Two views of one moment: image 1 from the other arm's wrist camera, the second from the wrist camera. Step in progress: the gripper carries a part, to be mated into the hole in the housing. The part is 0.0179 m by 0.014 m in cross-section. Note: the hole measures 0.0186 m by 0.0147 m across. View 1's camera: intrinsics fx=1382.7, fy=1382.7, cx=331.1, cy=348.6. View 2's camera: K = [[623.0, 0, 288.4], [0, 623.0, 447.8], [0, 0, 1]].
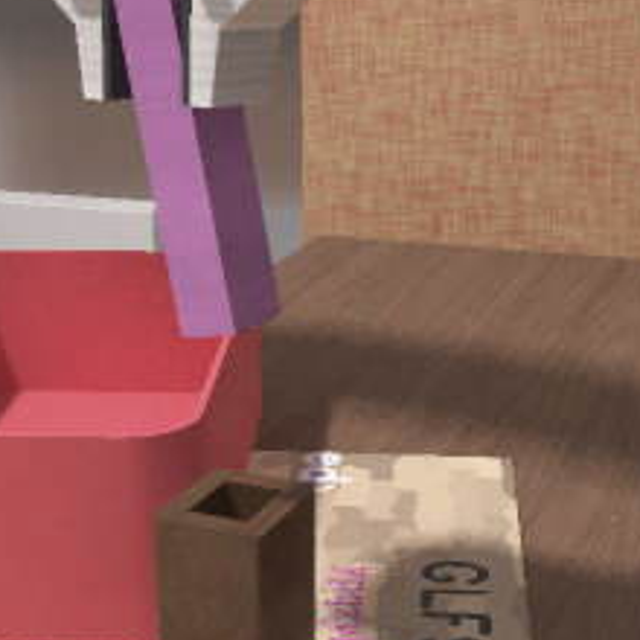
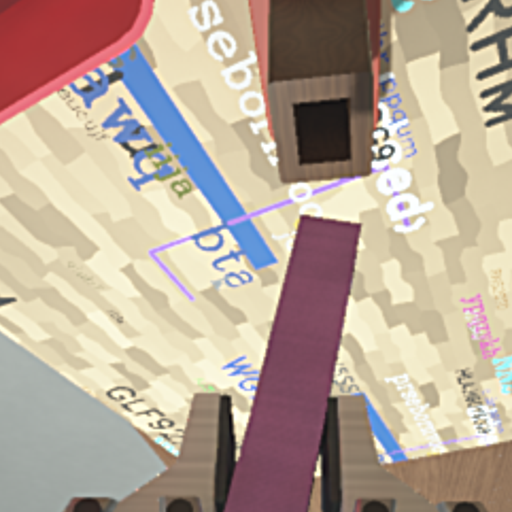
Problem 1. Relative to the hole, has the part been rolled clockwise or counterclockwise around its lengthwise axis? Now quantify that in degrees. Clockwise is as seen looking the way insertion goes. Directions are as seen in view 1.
7° clockwise
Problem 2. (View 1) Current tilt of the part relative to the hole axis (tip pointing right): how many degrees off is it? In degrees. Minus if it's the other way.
+9
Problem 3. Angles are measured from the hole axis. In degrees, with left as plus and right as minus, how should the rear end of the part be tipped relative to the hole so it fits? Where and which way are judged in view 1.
-9°
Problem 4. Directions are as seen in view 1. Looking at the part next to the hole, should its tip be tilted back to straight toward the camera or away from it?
Its tip should be tilted back away from the camera.
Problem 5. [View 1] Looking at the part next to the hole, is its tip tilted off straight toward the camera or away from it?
Its tip is tilted off toward the camera.
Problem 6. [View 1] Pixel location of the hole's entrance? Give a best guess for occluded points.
(236, 500)
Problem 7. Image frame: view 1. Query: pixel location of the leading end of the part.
(232, 326)
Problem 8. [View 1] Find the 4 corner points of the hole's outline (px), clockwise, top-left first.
(187, 511), (226, 480), (283, 490), (247, 521)
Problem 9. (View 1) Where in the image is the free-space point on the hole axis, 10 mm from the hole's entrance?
(235, 458)
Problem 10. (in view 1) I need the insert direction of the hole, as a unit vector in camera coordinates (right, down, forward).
[0.00, 0.95, 0.30]
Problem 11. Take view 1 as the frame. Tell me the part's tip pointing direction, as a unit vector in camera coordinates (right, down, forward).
[0.17, 0.96, 0.21]
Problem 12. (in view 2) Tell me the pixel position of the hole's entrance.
(323, 133)
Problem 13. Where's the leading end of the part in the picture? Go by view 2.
(328, 246)
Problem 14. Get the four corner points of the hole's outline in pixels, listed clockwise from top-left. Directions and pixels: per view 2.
(292, 103), (350, 97), (351, 160), (299, 165)
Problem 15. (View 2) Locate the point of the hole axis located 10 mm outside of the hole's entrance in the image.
(324, 158)
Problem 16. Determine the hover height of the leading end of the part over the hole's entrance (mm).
40.6
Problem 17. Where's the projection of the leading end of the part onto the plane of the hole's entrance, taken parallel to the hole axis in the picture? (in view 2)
(323, 132)
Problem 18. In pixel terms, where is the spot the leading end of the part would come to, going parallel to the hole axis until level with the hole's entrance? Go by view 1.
(237, 500)
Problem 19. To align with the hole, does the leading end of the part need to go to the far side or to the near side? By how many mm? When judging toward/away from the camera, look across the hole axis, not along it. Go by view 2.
0.2 mm to the far side
